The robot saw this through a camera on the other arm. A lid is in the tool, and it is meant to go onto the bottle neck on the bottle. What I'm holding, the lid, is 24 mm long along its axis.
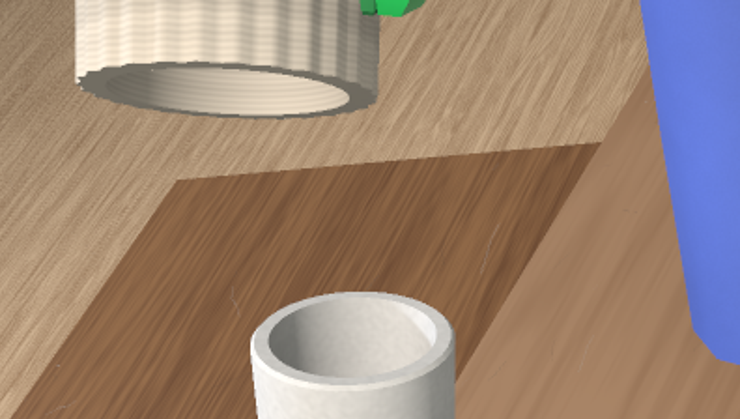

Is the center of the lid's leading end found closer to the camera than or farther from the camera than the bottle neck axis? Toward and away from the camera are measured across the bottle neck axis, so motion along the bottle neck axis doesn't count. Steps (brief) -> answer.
Leading end at (229, 93), bottle neck at (352, 335)
Gap along the axis ≈ 24.4 mm
Pushed straight on, it lands at (255, 336)
Its miss has a component of 6.7 px farther from the camera
Scale that way ≈ 4.68 px/mm
Offset = 6.7 / 4.68 = 1.4 mm
So: Farther
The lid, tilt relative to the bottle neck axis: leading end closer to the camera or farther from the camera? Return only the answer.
Closer
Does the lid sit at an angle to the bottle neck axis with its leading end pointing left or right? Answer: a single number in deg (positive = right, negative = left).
-6
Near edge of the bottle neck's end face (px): (360, 384)
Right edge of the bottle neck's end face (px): (450, 327)
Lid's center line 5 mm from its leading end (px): (230, 35)
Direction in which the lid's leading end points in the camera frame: [-0.03, 0.99, 0.11]
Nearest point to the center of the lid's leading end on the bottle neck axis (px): (338, 91)
